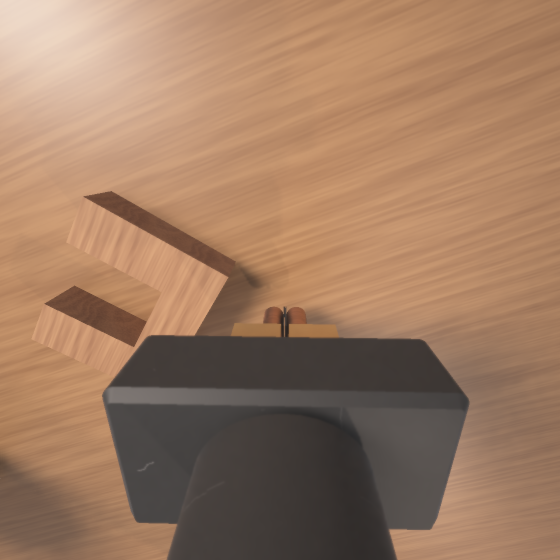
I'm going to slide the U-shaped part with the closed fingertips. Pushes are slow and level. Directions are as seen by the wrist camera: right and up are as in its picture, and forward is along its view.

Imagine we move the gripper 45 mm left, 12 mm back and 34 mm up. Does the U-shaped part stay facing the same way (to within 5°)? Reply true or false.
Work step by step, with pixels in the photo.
The push goes from [284, 317] to [190, 249].
In the photo, it goes mostly left.
The center of mass is at [144, 303].
The push's line passes above the center of mass.
Pushing left, above the center of mass, turns it counterclockwise.
Answer: false
